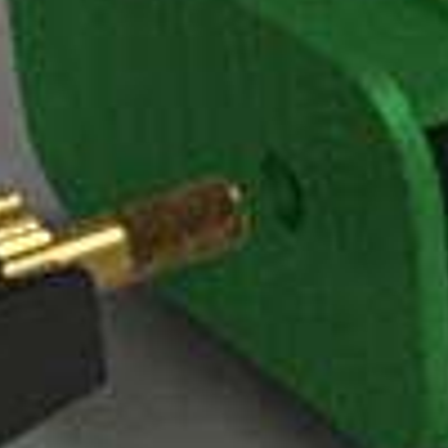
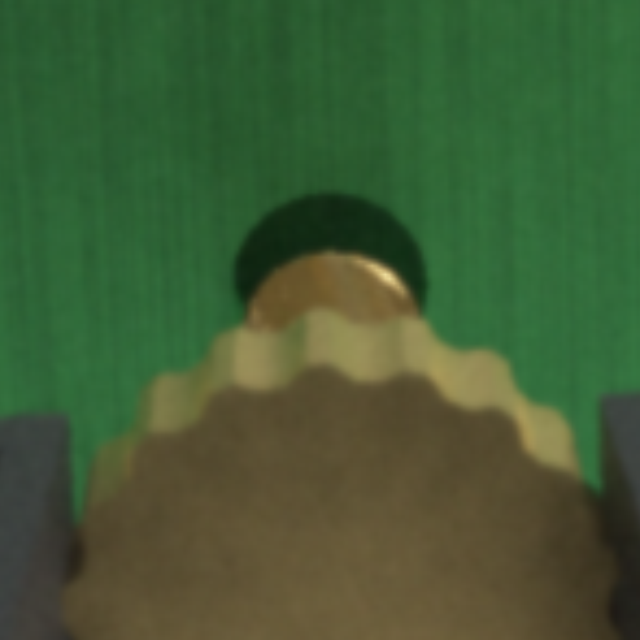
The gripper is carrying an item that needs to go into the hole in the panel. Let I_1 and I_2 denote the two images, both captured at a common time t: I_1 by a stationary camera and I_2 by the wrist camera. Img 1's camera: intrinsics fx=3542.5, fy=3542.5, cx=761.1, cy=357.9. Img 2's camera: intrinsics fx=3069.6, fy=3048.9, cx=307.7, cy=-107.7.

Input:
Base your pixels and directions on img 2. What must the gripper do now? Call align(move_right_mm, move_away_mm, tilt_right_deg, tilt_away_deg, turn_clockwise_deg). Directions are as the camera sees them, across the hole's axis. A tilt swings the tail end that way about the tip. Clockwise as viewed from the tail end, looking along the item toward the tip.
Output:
align(0.0, 0.0, 0, 0, 0)
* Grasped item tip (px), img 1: (229, 210)
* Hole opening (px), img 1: (281, 192)
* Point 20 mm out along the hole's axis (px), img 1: (117, 249)
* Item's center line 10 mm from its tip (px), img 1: (146, 239)
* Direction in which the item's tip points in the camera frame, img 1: [0.79, -0.32, 0.51]
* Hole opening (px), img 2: (329, 286)
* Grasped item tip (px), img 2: (331, 336)
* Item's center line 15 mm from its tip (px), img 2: (335, 470)
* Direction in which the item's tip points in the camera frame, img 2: [-0.01, -0.20, 0.98]
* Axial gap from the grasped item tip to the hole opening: 7 mm
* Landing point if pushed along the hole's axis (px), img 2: (328, 287)
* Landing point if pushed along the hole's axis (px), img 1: (281, 192)
